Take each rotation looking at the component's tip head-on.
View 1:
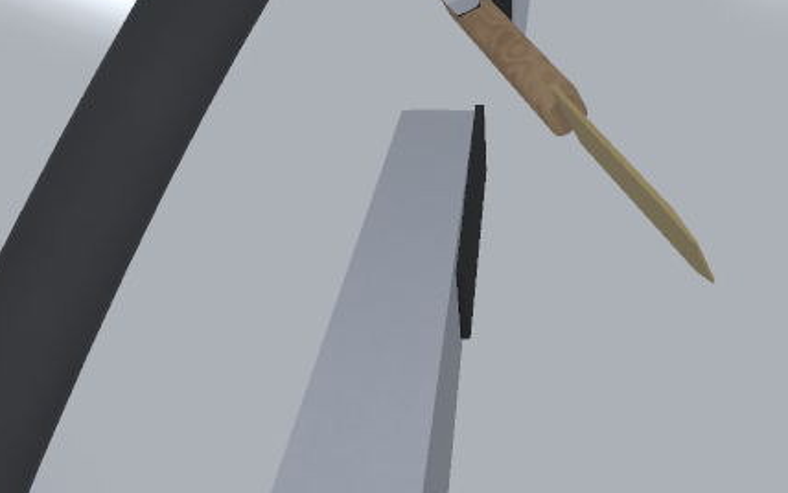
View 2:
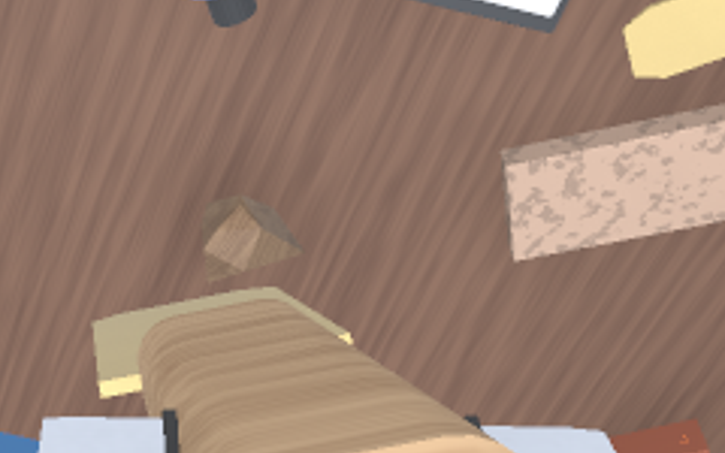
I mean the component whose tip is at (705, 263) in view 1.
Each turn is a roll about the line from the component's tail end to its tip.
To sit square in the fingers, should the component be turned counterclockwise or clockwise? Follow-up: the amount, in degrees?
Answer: 12° counterclockwise
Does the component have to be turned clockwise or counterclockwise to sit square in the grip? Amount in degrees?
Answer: 12° counterclockwise
